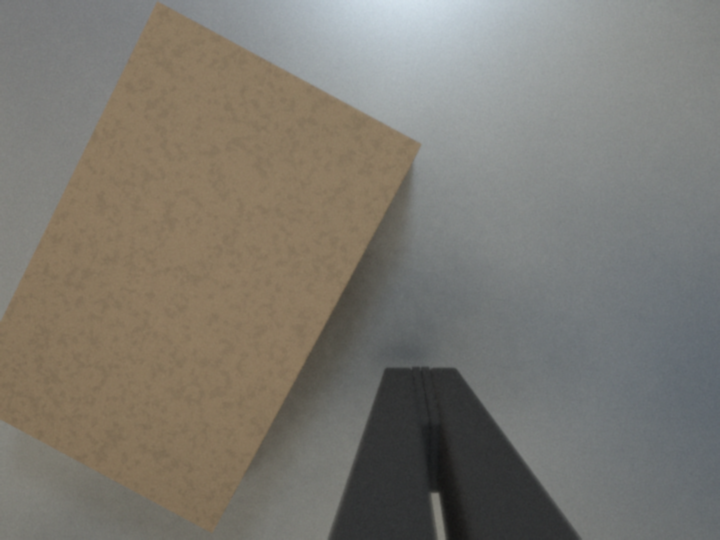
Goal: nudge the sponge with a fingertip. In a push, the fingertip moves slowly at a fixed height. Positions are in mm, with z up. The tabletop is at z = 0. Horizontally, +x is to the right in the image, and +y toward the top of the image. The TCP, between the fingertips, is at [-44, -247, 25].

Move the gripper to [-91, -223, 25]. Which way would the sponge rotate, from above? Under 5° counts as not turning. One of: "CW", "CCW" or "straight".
straight

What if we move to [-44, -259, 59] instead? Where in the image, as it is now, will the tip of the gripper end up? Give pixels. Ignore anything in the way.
[432, 510]

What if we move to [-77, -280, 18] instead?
[291, 509]

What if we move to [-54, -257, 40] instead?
[378, 459]

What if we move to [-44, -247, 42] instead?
[425, 420]

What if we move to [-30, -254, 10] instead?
[466, 405]

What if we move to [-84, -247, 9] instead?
[268, 379]
